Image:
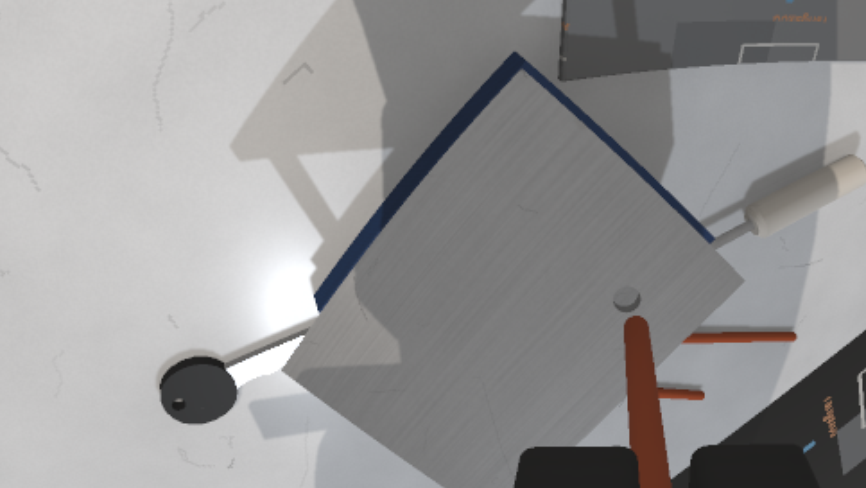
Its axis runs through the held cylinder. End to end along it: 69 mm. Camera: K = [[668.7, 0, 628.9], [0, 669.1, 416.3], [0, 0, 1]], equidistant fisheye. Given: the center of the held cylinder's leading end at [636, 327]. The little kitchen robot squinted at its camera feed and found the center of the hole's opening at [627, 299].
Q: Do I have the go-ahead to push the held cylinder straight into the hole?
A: Not yet. Tilt the held cylinder's back end 5 degrees right, pivoting on its tip. Then slide it straight in.
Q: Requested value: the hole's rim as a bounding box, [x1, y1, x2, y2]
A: [613, 286, 640, 312]
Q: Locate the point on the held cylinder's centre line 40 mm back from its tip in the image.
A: [649, 461]
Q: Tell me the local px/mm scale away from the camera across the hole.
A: 5.2
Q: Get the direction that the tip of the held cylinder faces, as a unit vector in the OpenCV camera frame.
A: [-0.03, -0.49, 0.87]
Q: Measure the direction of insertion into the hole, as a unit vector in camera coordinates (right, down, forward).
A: [-0.12, -0.47, 0.87]
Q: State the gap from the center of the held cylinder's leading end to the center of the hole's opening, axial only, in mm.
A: 13 mm
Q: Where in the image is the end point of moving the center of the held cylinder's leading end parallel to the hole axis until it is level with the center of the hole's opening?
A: [626, 301]
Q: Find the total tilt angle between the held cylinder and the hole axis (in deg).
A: 5 degrees
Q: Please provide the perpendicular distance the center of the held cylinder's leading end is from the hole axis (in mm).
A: 0 mm
